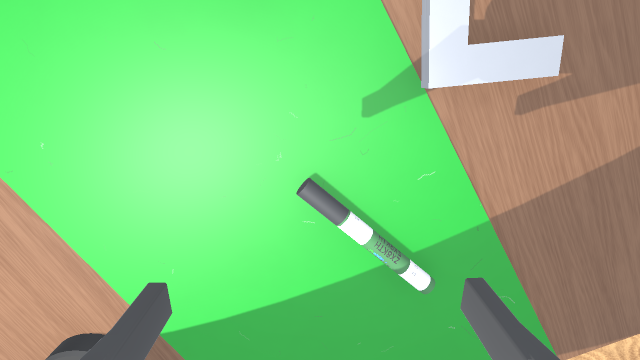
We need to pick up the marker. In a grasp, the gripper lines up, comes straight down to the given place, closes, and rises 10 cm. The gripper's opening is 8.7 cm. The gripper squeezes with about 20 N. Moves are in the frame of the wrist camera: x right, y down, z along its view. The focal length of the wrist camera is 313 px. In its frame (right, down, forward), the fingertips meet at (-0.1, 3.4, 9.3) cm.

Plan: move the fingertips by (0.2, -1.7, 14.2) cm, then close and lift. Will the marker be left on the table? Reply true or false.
true
